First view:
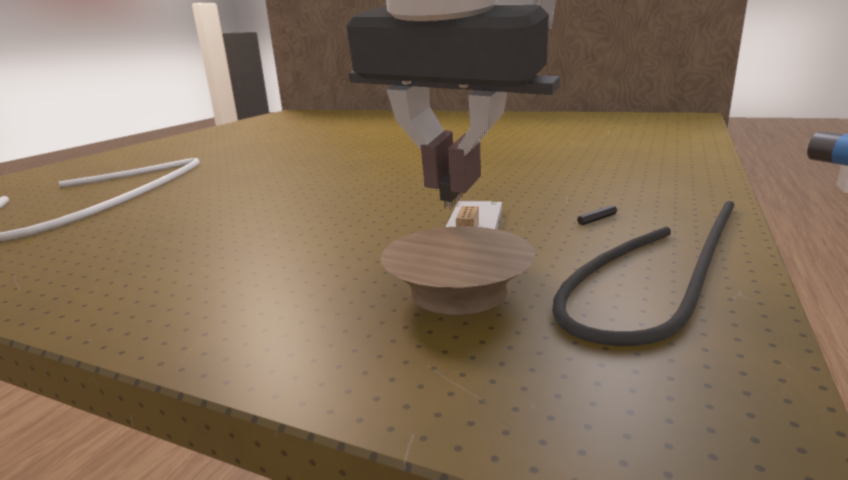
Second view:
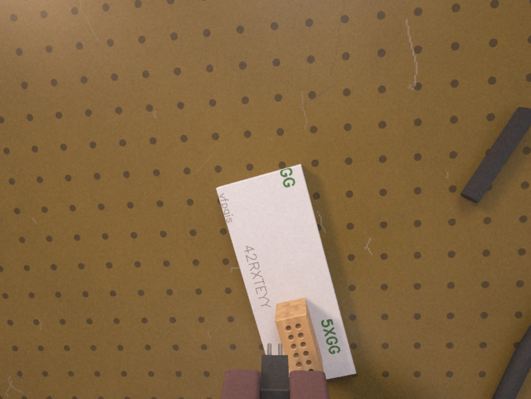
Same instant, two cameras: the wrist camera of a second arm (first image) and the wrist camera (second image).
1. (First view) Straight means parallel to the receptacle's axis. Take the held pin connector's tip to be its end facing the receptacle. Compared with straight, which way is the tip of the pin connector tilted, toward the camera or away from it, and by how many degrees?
Away from the camera, 11°

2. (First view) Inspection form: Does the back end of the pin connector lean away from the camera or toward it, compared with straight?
The back end leans 11° toward the camera.

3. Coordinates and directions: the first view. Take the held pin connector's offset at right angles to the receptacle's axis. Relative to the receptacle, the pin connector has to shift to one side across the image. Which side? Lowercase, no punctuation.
right

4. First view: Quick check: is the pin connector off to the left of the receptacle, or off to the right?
It's off to the left.

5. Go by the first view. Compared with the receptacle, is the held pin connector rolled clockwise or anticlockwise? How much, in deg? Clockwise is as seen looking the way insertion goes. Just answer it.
clockwise, 16°

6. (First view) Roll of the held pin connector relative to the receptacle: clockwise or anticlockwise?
clockwise

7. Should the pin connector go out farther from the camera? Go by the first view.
No

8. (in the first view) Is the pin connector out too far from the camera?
Yes
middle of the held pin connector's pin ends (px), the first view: (453, 202)
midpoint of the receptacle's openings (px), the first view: (467, 211)
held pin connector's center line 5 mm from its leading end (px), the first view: (453, 195)
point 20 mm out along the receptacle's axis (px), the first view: (466, 181)
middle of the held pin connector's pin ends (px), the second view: (274, 365)
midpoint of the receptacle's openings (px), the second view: (299, 350)
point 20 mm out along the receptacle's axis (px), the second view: (301, 392)
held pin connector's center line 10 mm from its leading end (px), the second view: (274, 392)
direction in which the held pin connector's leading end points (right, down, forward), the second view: [0.03, -0.32, 0.95]
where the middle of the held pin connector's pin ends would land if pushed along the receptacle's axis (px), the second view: (275, 354)
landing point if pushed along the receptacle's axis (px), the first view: (454, 211)

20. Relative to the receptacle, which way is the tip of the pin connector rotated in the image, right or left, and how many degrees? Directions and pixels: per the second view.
Left, 4 degrees

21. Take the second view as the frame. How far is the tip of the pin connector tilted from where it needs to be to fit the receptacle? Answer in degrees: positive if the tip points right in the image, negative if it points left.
-4°

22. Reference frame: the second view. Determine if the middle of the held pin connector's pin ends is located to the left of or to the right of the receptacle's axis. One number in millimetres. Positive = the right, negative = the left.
-8.4

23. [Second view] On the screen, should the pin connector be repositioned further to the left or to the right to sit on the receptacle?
It should be repositioned further to the right.
